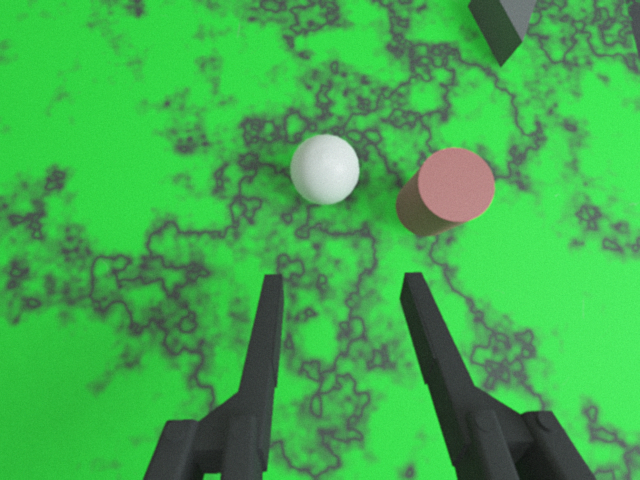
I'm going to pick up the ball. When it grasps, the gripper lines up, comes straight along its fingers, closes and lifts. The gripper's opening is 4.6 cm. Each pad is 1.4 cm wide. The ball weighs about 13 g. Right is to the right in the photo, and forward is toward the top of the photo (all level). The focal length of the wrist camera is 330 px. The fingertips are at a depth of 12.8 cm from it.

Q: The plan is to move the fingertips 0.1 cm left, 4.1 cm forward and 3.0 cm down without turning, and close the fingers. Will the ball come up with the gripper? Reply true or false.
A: false
